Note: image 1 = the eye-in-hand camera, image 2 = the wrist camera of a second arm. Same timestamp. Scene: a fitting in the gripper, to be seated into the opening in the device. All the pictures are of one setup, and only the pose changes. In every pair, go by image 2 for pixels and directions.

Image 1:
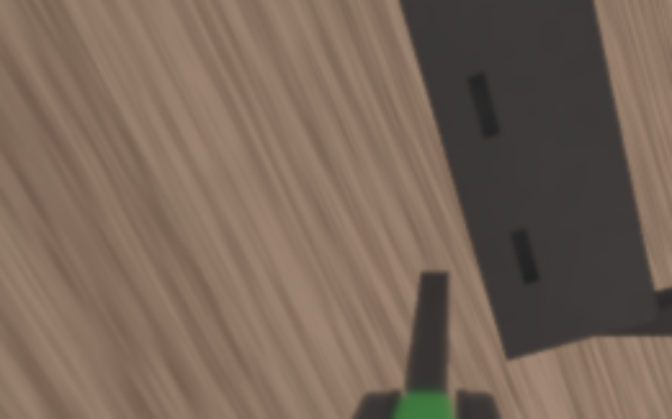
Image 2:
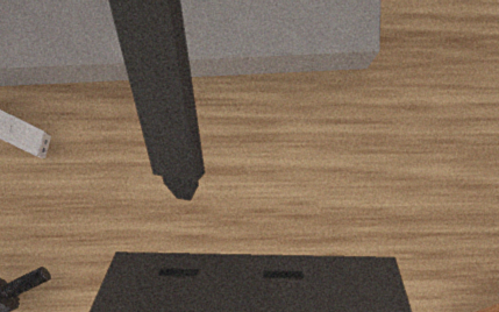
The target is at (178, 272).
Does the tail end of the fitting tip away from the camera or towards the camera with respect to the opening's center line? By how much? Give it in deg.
0°

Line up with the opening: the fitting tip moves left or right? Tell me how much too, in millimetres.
4 mm left

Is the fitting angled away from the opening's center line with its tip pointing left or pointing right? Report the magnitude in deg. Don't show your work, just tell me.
1° right

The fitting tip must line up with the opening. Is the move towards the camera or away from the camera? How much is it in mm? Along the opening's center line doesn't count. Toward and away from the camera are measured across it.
12 mm towards

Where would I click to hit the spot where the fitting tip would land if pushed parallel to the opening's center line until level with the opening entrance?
(190, 235)

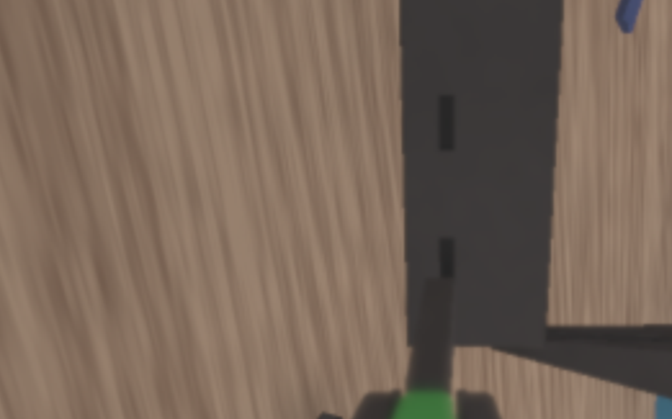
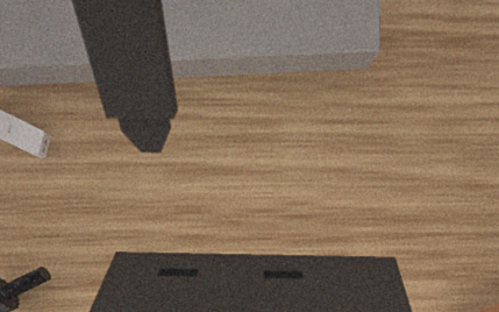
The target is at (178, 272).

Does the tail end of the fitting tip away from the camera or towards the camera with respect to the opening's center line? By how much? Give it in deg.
0°

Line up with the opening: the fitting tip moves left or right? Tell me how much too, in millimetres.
0 mm

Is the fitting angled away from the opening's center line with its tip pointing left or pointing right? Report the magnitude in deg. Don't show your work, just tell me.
0°

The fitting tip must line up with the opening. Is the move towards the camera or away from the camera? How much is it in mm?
0 mm

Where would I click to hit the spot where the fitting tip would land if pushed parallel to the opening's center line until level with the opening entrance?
(178, 272)

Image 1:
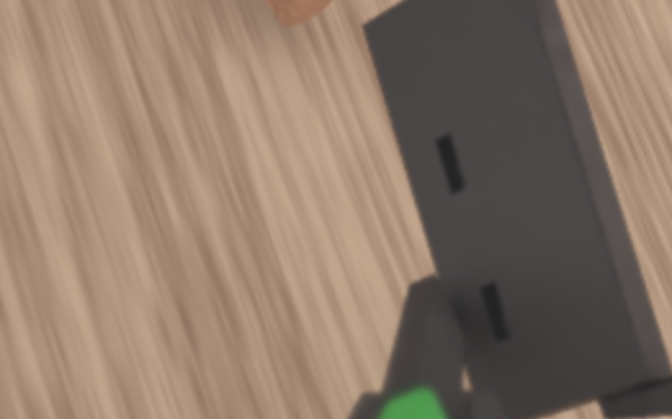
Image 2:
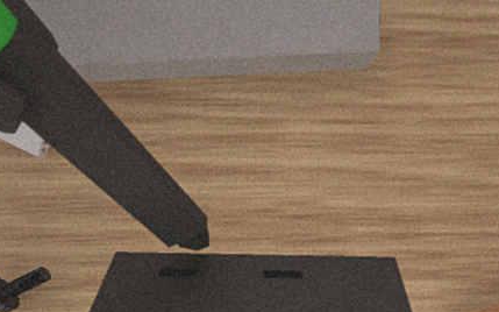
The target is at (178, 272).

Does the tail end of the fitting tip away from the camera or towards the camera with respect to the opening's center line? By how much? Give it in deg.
9° towards

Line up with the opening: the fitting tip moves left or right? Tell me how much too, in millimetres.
6 mm left

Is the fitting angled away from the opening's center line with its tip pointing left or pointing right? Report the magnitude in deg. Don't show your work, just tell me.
30° right

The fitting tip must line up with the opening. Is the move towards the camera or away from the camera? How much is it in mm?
6 mm towards

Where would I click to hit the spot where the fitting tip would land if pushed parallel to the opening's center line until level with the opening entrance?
(204, 251)
